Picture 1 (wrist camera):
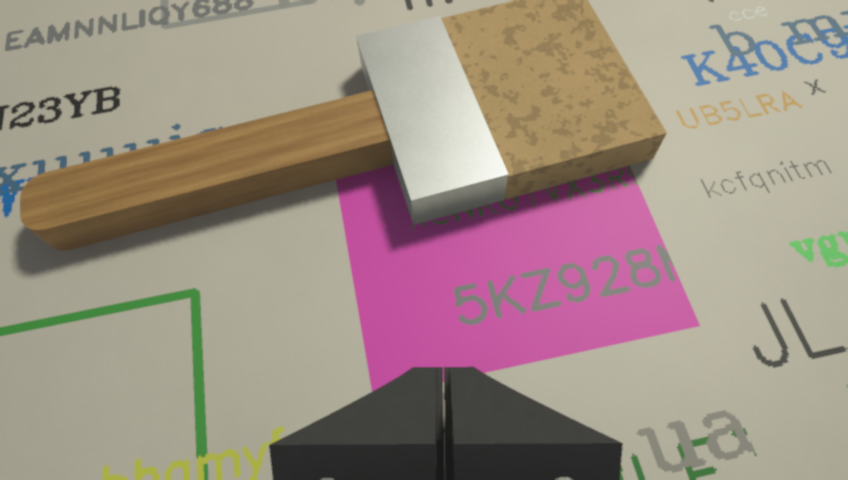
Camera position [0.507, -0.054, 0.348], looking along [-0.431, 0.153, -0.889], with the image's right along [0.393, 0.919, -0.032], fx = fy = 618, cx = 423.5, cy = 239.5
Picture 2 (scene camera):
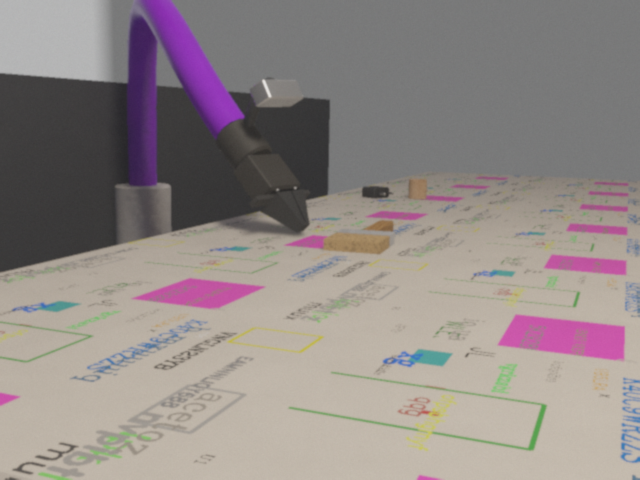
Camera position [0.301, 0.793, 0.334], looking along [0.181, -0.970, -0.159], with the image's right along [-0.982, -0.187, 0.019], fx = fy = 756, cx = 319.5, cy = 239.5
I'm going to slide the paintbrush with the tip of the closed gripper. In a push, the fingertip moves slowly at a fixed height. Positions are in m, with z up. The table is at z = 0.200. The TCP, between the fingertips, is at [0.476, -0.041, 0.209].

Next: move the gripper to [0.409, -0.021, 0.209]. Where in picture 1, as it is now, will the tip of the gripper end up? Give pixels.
[408, 140]

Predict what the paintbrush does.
It slides along with almost no turn.
